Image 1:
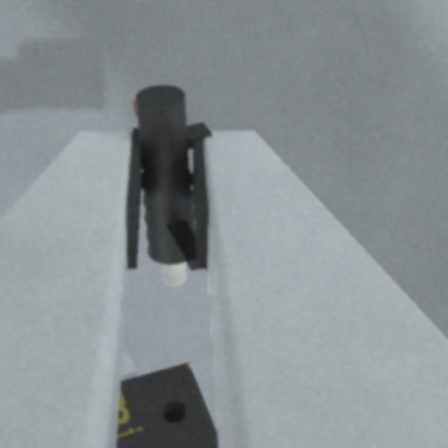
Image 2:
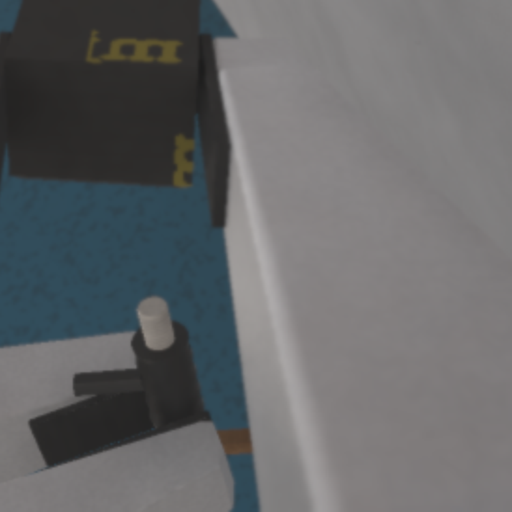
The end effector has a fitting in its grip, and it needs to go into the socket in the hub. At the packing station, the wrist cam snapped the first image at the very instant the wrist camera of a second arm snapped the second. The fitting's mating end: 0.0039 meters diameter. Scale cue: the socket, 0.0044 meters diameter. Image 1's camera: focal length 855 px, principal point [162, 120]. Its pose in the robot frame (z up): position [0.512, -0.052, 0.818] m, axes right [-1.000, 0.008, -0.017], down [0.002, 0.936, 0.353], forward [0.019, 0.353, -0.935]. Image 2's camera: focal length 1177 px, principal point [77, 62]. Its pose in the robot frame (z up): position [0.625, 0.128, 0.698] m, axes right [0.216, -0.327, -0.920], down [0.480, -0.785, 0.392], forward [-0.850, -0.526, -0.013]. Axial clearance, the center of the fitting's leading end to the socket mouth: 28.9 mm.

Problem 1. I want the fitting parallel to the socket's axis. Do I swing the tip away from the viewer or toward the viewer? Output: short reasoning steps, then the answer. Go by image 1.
If it were straight, the fitting would be seen about 40° from end-on
It's seen about 51° from end-on
Its back end leans 51 - 40 = 11° away from the viewer, so its tip points toward the viewer
Answer: away

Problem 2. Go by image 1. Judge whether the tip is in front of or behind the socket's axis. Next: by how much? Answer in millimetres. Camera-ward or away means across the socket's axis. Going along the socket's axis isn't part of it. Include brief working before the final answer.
Image 1: tip at [174, 278], socket at [173, 411]
Image 2: tip at [152, 306], socket at [111, 126]
Let g be the gap along the axis, d the offset away from image 1's camera, and s the offset to the right in image 1
s ≈ -0.1 mm
In image 1 it looks 19.9 mm out along the axis: 0.52 g + 0.85 d = 19.9
In image 2 it looks 23.5 mm out along the axis: 0.84 g - 0.14 d - 0.53 s = 23.5
Solving: g = 28.9 mm, d = 5.7 mm
Answer: 5.7 mm behind
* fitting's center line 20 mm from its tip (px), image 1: [166, 171]
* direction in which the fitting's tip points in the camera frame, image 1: [0.07, 0.88, 0.48]
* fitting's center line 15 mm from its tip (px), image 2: [172, 390]
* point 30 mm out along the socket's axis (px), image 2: [109, 319]
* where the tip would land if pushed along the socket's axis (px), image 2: [158, 120]
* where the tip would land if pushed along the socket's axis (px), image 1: [173, 383]
